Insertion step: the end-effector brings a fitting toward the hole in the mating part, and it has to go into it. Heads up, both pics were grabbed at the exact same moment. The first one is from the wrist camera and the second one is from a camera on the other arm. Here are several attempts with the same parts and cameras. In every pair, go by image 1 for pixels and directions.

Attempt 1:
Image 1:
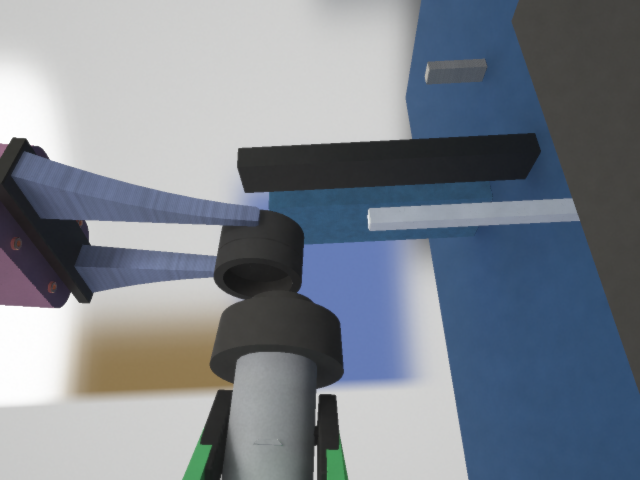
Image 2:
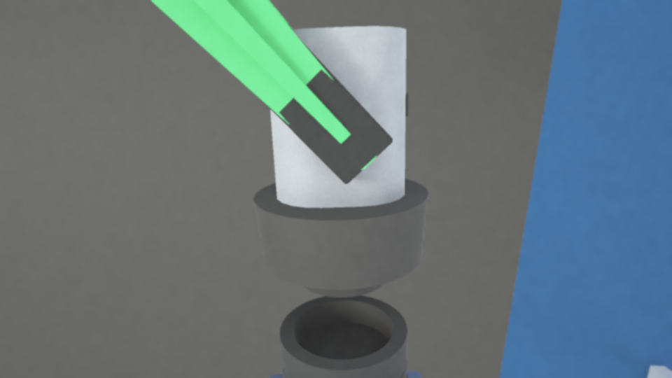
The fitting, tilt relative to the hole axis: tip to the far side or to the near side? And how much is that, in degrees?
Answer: 0 deg
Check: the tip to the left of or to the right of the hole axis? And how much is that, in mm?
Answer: Right, 10.8 mm
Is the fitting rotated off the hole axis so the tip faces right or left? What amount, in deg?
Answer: 0 deg
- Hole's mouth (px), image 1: (257, 281)
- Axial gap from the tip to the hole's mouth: 10.6 mm

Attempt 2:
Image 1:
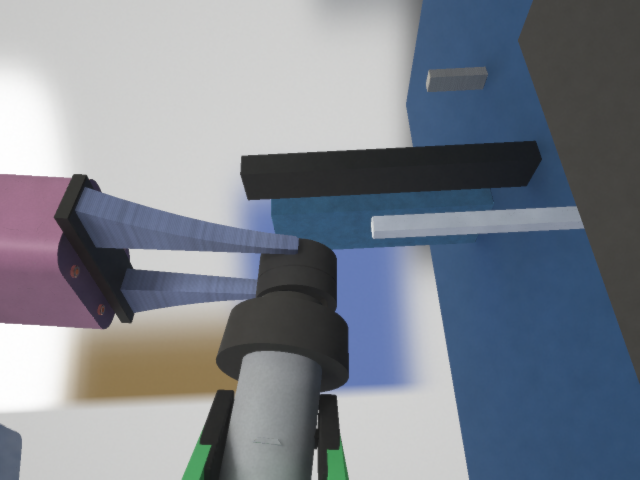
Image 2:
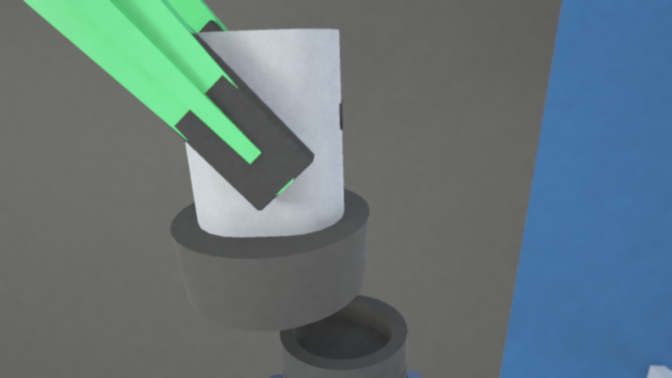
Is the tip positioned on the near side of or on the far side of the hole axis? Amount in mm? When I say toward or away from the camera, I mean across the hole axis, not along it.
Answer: Near side, 16.9 mm
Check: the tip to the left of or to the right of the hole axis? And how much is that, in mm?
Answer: Left, 1.7 mm
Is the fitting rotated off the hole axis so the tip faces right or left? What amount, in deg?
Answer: Right, 4 deg
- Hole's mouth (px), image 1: (296, 305)
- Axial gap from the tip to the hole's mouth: 9.9 mm

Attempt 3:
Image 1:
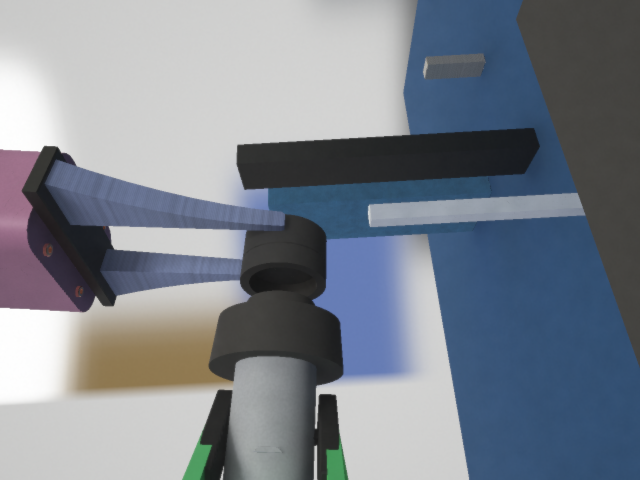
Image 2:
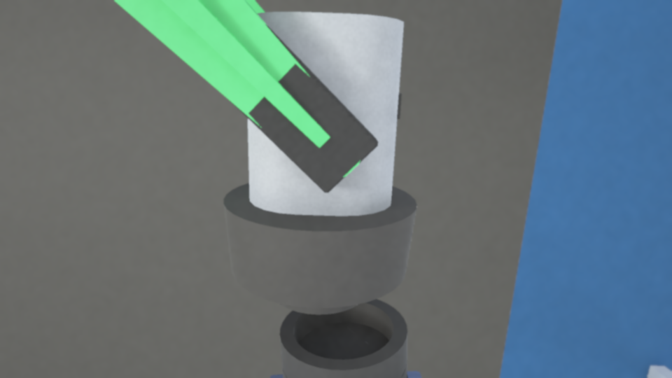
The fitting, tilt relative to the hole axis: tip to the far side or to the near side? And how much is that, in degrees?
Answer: Near side, 4 deg
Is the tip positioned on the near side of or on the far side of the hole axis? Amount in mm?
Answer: Near side, 6.4 mm
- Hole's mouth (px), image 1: (283, 284)
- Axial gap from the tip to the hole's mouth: 12.4 mm
